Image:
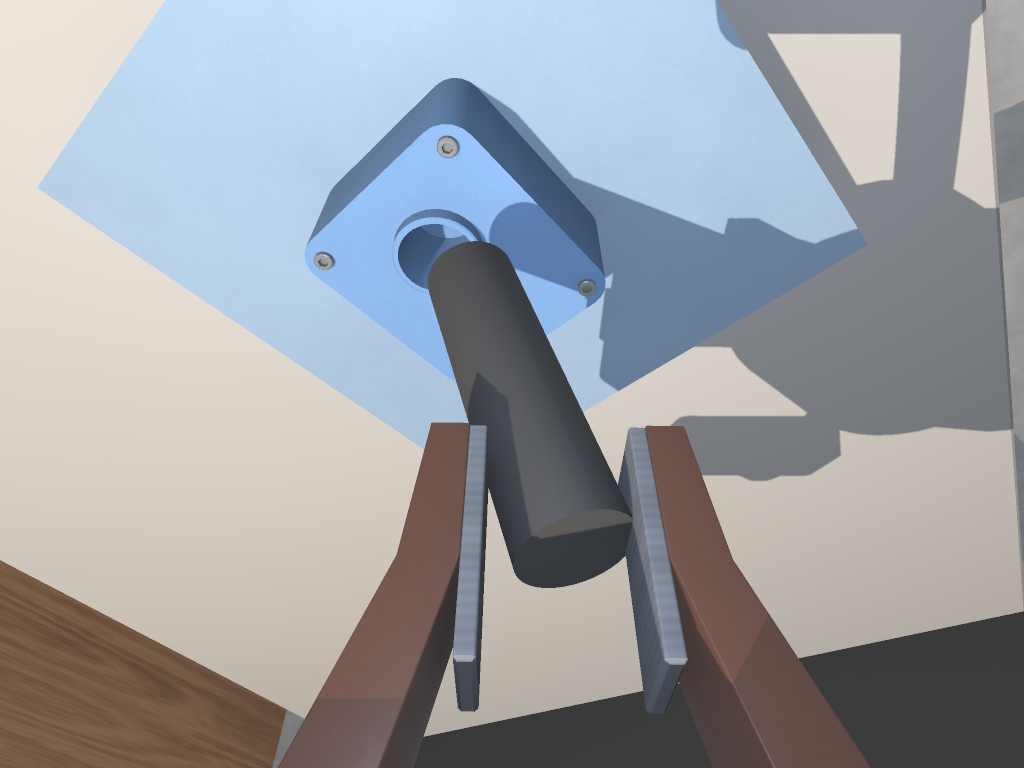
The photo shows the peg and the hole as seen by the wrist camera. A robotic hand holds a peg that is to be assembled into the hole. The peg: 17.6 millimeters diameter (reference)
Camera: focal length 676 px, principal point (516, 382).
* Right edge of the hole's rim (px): (476, 264)
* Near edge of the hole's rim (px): (441, 224)
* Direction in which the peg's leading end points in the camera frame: [-0.27, -0.66, 0.70]
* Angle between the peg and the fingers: 16 degrees
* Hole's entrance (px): (437, 258)
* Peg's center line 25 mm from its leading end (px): (501, 359)
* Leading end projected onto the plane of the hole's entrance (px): (476, 217)

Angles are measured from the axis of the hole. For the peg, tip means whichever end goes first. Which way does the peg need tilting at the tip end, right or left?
Right

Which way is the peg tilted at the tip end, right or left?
Left
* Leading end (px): (470, 279)

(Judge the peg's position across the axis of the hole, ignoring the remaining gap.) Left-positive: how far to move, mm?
7.8 mm

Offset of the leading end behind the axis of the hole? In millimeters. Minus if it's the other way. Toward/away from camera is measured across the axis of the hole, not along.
-12.5
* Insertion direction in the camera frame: [0.00, -0.68, 0.73]
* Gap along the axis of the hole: 24.5 mm
